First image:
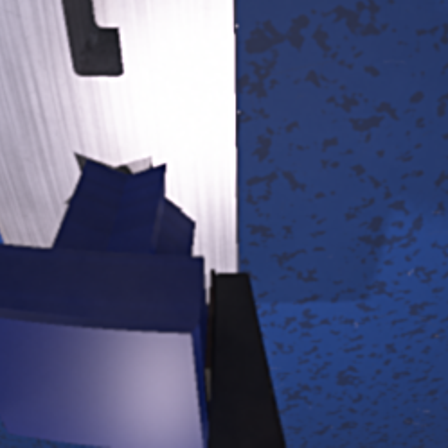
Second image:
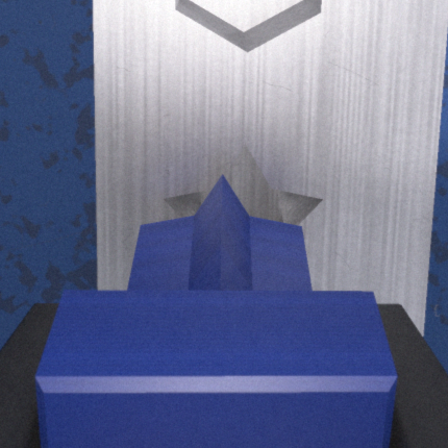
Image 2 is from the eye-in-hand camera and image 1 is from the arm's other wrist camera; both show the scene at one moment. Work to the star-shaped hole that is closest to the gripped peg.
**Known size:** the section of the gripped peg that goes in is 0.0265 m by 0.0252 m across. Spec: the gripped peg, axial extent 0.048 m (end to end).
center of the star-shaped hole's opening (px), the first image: (119, 193)
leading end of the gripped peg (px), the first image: (131, 204)
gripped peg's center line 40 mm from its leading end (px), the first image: (94, 355)
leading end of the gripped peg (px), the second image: (221, 248)
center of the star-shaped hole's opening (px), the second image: (243, 223)
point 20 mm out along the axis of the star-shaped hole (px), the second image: (247, 282)
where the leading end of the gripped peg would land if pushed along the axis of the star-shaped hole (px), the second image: (221, 234)
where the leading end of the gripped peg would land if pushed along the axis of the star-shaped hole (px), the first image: (135, 187)
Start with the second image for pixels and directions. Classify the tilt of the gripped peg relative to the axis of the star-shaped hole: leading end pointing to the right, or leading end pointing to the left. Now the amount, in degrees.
right, 1 degree
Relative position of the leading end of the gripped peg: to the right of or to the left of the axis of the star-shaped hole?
left
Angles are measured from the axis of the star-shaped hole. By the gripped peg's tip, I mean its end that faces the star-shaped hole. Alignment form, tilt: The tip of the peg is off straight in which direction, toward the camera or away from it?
The tip is off straight by 8° toward the camera.
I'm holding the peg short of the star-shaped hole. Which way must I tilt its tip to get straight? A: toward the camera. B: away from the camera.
B
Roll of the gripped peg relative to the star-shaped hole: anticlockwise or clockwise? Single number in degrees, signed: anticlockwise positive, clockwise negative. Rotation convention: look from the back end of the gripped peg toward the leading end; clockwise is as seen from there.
0
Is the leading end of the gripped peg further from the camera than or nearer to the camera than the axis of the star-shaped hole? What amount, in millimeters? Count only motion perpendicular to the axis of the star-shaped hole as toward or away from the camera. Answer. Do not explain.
further, 1.8 mm
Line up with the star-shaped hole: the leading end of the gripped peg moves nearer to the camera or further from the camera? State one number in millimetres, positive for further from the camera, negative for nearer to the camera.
-1.8
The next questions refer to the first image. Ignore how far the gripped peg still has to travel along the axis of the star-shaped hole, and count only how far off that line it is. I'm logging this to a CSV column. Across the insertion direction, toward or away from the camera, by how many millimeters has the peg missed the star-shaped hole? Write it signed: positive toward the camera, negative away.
3.0
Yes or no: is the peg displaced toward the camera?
Yes
